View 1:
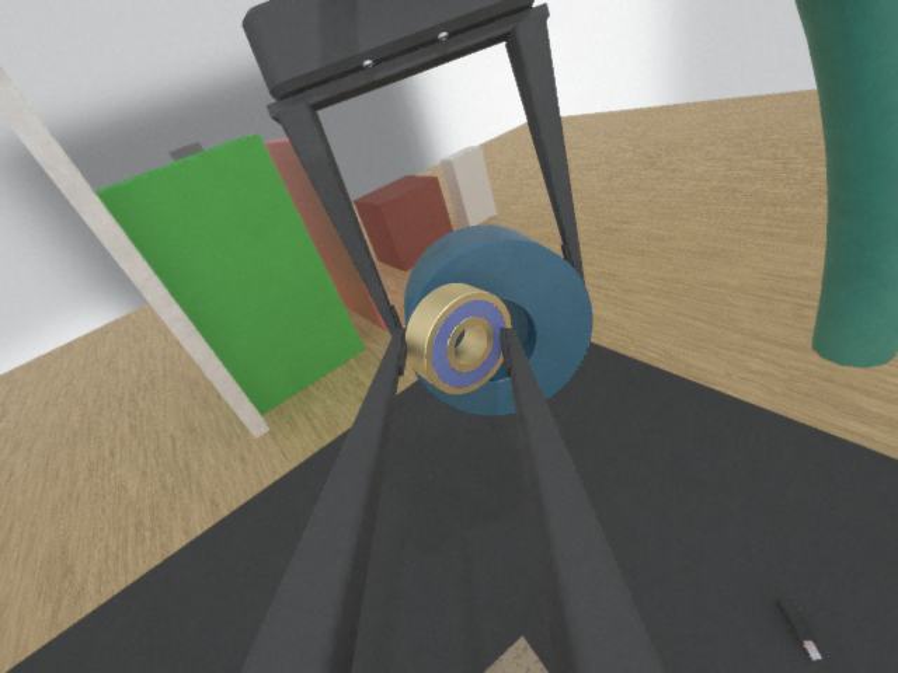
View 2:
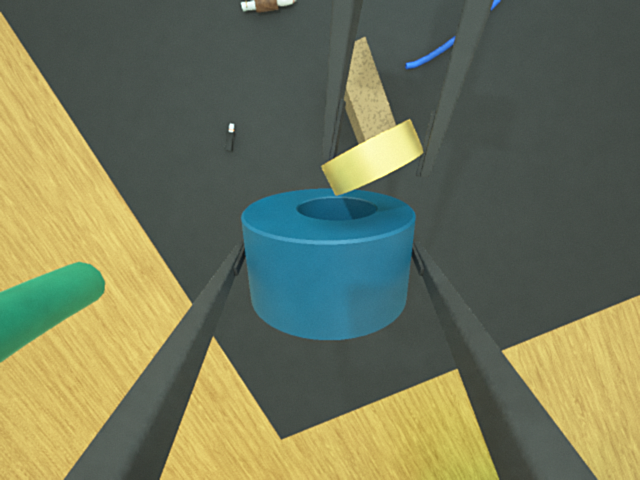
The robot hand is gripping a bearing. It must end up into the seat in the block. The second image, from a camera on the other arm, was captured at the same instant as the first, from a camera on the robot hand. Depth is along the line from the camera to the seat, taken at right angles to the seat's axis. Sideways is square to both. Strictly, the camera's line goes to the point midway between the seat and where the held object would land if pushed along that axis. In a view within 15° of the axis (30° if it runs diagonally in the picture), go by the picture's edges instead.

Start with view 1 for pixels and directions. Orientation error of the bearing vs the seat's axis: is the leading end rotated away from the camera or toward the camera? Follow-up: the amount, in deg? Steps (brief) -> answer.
Leading end at (449, 333)
10 mm back along its center line: (464, 341)
If it were straight, that would be at (452, 342)
The difference has a component of 4.5 px away from the camera
At about 2.33 px/mm, that's 4.5 / 2.33 = 1.9 mm
Its back end leans asin(1.9 / 10) = 11° that way, so its leading end points toward the camera
So: Toward, 11°

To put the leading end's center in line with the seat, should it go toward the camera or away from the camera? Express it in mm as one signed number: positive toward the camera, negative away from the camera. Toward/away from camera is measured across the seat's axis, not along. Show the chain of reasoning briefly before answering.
View 1: leading end at (449, 333), seat at (493, 342)
View 2: leading end at (377, 173), seat at (336, 206)
Let g be the gap along the axis, d the offset away from view 1's camera, and s the offset to the right in view 1
s ≈ -15.8 mm
In view 1 it looks -11.9 mm out along the axis: 0.45 g + 0.89 d + 0.08 s = -11.9
In view 2 it looks 14.8 mm out along the axis: 0.96 g + 0.29 d - 0.03 s = 14.8
Solving: g = 21.9 mm, d = -23.0 mm
So: -23.0

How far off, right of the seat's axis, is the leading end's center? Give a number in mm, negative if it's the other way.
-15.8

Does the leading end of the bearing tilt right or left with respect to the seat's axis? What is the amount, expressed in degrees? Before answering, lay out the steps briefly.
Leading end at (449, 333)
10 mm back along its center line: (464, 341)
If it were straight, that would be at (452, 342)
The difference has a component of 11.0 px right
At about 2.55 px/mm, that's 11.0 / 2.55 = 4.3 mm
Its back end leans asin(4.3 / 10) = 25° that way, so its leading end points left
So: Left, 25°

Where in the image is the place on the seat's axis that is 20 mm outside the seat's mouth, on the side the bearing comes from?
(503, 360)

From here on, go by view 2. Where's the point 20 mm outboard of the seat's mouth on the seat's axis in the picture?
(336, 169)

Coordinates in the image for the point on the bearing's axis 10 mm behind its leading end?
(368, 152)

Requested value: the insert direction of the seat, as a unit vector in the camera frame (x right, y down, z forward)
[0.02, 0.92, 0.38]

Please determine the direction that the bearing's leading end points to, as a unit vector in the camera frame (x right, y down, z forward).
[0.46, 0.87, 0.18]

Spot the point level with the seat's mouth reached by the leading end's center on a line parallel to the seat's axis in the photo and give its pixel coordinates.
(374, 220)

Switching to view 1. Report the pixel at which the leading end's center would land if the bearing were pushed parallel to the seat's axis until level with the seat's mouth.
(444, 315)
